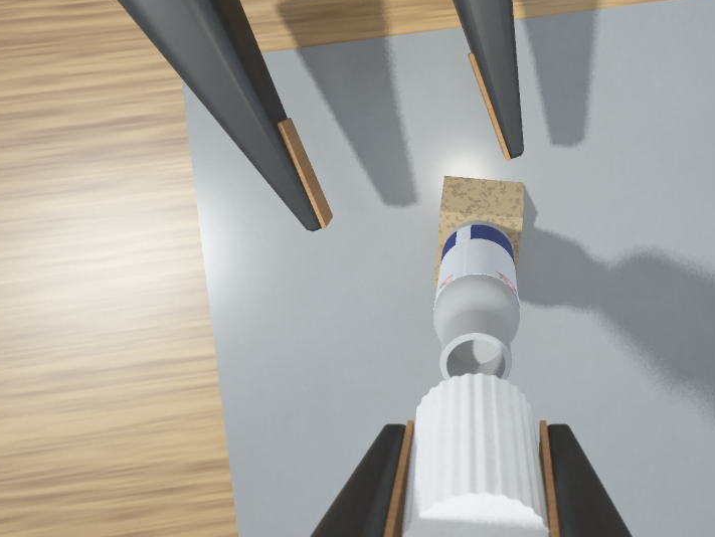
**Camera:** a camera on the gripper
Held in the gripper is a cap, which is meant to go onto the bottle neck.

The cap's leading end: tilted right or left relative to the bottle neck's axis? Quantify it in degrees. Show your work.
Leading end at [473, 422]
20 mm back along its center line: [475, 507]
If it were straight, that would be at [472, 504]
The difference has a component of 3.3 px right
At about 5.62 px/mm, that's 3.3 / 5.62 = 0.6 mm
Its rear end leans asin(0.6 / 20) = 2° that way, so its leading end points left
Final answer: left, 2°
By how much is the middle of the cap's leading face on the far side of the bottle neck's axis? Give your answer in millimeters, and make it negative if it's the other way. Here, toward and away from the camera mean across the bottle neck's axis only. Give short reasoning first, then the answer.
Leading end at [473, 422], bottle neck at [475, 365]
Gap along the axis ≈ 26.4 mm
Pushed straight on, it lands at [475, 346]
Its miss has a component of 18.7 px toward the camera
Scale that way ≈ 3.36 px/mm
Offset = 18.7 / 3.36 = 5.6 mm
Final answer: -5.6
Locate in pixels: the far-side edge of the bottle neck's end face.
[475, 395]
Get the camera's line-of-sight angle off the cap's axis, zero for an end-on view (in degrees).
43°
